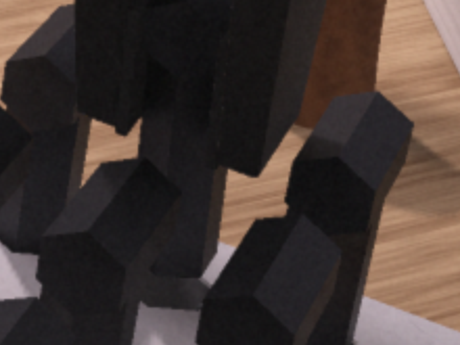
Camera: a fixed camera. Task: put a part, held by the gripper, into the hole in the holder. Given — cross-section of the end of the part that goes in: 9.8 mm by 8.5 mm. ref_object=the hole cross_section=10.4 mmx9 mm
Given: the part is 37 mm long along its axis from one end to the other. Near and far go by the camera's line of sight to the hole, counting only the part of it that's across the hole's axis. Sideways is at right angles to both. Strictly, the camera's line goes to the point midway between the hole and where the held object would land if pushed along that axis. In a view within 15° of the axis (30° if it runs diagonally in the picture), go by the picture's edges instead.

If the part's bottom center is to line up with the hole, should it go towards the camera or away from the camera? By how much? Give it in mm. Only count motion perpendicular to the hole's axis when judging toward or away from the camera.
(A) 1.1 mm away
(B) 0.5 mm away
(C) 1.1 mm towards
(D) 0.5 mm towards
C
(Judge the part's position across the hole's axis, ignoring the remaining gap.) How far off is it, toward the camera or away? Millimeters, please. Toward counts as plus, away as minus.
-1.1 mm
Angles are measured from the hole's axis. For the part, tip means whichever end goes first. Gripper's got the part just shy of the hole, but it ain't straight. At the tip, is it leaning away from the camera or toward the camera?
Away
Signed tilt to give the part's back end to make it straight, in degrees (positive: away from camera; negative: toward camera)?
+7°
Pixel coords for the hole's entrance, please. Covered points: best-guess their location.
(163, 282)
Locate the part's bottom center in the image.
(171, 254)
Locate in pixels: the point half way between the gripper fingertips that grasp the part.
(185, 123)
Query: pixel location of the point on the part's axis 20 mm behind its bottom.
(188, 112)
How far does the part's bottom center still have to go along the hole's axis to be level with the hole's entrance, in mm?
3.1 mm
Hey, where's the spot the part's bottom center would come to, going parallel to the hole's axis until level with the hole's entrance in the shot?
(167, 277)
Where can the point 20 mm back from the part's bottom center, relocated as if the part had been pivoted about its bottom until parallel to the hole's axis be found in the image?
(200, 101)
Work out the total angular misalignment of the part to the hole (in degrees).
8
